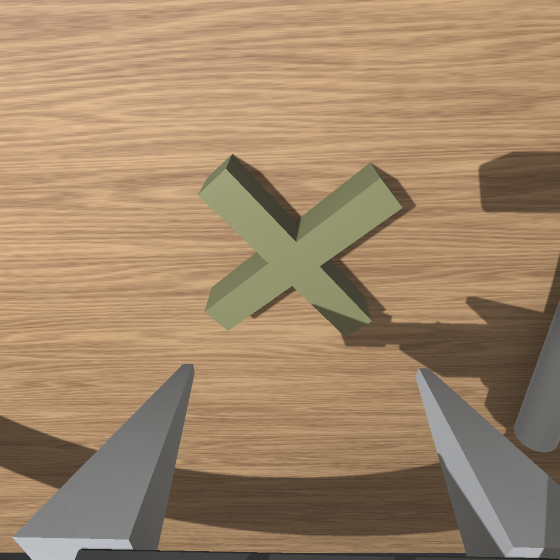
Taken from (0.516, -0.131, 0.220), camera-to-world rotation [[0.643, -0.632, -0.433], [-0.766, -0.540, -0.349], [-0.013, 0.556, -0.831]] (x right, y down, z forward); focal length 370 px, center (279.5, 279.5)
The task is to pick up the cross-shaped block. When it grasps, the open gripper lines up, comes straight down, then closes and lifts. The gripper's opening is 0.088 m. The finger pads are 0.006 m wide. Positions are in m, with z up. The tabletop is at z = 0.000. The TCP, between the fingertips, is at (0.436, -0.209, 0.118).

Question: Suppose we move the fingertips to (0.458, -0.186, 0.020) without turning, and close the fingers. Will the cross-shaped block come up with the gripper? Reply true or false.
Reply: false

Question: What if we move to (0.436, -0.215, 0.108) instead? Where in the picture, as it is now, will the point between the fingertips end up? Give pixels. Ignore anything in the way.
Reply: (315, 358)

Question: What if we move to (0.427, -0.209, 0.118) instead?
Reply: (289, 382)

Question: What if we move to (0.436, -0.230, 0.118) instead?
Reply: (343, 393)

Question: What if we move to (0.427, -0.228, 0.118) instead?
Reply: (323, 402)
